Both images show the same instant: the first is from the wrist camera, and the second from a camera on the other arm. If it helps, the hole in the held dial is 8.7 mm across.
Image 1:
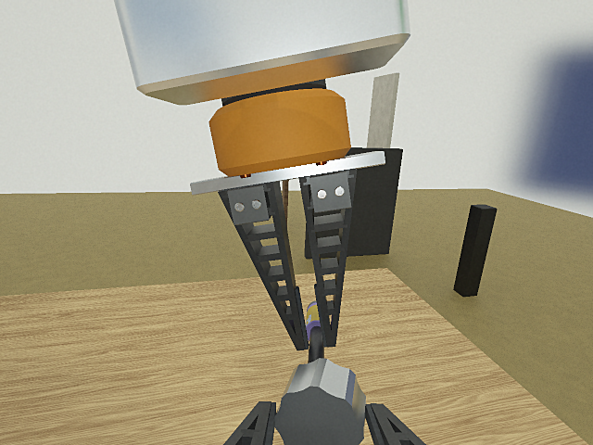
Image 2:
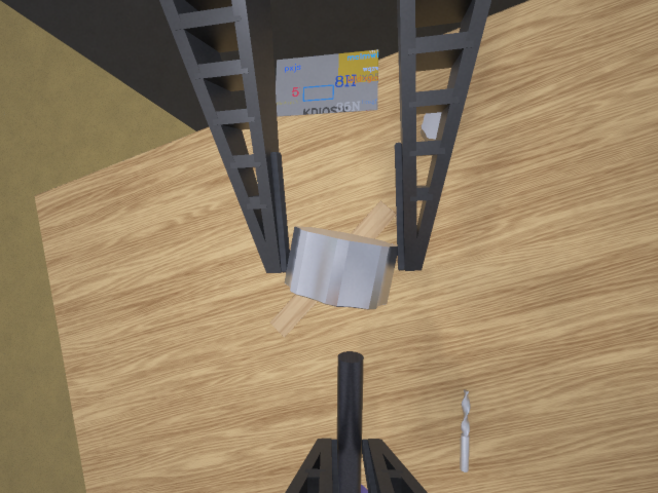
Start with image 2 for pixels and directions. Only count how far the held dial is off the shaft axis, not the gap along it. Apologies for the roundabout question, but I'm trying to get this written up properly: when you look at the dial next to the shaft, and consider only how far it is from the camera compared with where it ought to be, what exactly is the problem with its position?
It's too close to the camera
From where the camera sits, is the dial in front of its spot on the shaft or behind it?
in front
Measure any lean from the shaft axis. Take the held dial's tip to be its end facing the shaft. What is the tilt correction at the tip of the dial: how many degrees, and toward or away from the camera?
3° away from the camera
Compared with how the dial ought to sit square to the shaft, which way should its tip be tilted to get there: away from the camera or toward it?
Away from the camera
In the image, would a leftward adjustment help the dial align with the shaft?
No
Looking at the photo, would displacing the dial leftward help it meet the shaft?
No
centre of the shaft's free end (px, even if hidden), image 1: (315,379)
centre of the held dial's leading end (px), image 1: (325,394)
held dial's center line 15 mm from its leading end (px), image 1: (318,423)
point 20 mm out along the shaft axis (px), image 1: (314,407)
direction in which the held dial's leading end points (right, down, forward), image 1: [0.25, -0.15, 0.96]
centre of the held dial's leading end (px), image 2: (335,293)
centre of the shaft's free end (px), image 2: (350,356)
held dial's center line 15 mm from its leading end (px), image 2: (344,243)
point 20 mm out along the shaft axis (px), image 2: (351,296)
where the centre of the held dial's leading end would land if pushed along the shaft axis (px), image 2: (334,366)
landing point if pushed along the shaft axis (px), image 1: (324,363)
